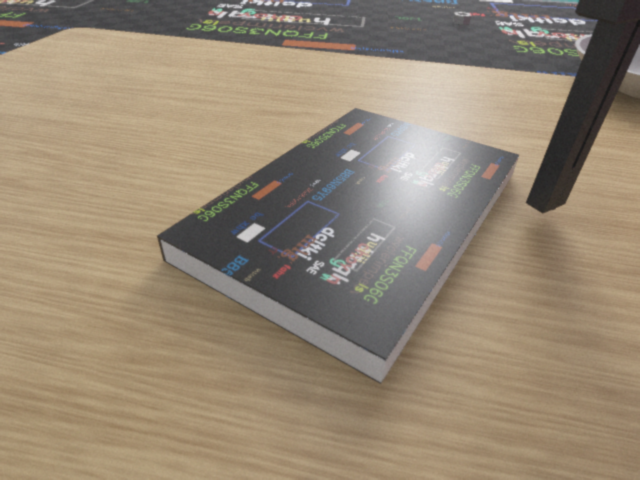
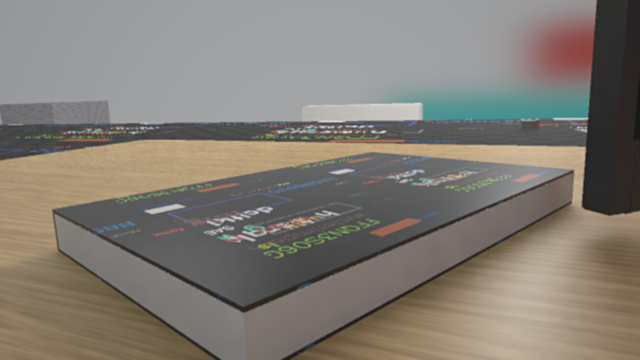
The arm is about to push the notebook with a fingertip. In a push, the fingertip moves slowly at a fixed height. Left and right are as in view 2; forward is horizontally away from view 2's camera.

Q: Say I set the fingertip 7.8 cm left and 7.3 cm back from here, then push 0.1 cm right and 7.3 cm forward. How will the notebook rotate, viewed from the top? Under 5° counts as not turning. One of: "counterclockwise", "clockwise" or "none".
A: clockwise
